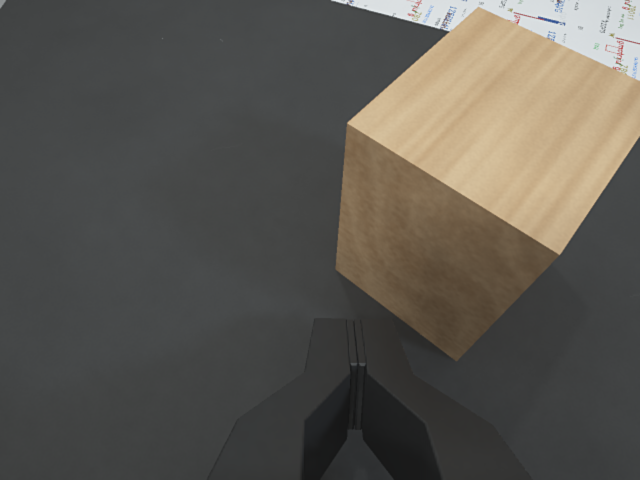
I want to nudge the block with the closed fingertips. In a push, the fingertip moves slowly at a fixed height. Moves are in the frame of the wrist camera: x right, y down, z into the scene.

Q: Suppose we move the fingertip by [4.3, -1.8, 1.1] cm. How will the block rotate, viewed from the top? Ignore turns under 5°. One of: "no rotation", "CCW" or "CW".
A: CCW
